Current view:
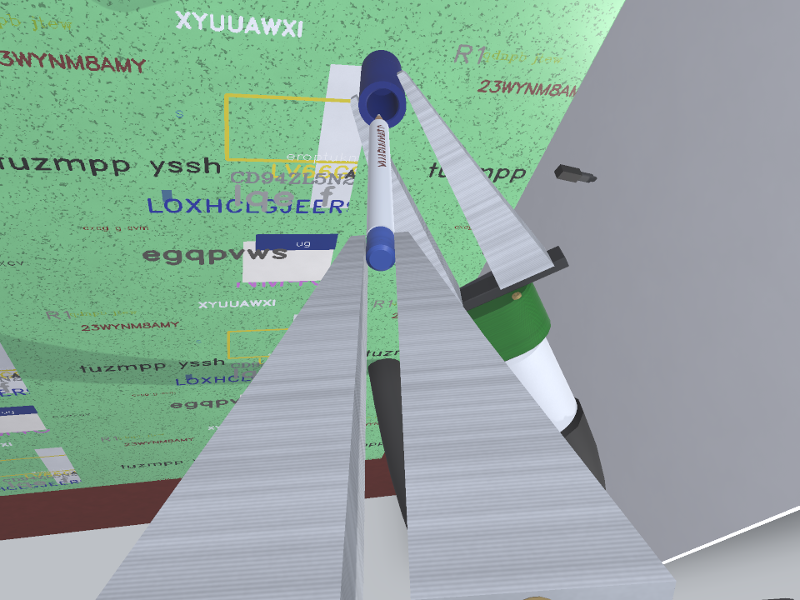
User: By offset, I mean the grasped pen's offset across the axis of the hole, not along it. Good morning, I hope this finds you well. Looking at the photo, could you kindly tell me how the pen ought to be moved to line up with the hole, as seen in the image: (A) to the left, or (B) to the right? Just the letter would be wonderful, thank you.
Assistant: B

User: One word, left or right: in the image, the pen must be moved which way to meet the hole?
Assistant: right

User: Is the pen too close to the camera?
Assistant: No.

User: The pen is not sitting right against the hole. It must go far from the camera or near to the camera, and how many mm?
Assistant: Near to the camera, by 1 mm.

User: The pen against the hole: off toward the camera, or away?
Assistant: away
